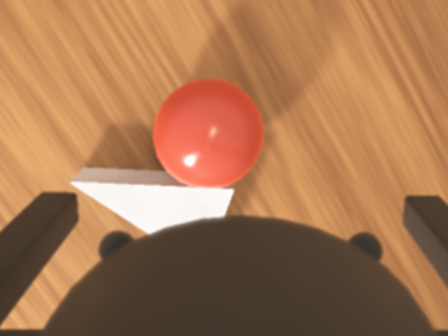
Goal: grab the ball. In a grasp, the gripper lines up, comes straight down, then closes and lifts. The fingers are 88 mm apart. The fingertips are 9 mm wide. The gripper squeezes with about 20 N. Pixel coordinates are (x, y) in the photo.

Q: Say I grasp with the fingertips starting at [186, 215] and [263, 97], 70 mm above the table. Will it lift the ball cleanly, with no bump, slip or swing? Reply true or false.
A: false
